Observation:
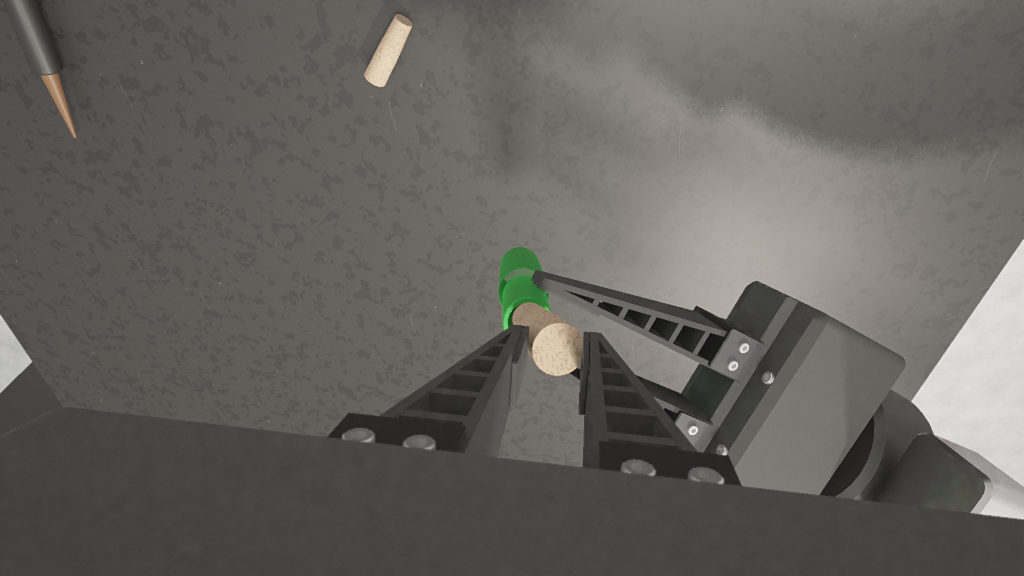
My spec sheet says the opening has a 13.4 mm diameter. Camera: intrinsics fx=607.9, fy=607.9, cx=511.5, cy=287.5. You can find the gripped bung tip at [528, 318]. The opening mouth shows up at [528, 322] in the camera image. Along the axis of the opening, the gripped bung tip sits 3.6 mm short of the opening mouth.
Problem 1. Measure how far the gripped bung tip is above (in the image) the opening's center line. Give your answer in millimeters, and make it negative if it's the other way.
2.3
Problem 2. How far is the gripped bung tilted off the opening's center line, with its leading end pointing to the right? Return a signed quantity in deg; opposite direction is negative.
-8
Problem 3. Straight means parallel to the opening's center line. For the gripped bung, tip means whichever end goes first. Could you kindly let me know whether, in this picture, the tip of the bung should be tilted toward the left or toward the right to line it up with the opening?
The tip should be tilted toward the right.
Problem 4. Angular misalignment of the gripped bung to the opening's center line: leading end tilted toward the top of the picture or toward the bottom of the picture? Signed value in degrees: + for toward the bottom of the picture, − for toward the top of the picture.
3
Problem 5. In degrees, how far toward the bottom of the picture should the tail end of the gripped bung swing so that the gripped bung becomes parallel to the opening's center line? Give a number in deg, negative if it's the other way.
3
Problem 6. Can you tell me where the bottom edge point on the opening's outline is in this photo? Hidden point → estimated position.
[528, 342]
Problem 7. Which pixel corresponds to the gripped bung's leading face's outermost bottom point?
[528, 334]
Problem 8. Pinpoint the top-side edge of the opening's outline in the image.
[528, 302]
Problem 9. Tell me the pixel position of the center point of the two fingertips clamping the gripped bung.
[554, 348]
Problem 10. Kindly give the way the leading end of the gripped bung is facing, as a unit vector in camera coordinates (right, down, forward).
[-0.16, -0.14, 0.98]
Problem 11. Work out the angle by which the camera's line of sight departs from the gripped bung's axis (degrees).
15
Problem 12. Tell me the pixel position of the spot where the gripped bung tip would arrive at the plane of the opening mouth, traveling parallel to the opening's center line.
[528, 316]
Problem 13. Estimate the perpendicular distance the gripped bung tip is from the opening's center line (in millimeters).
2.3
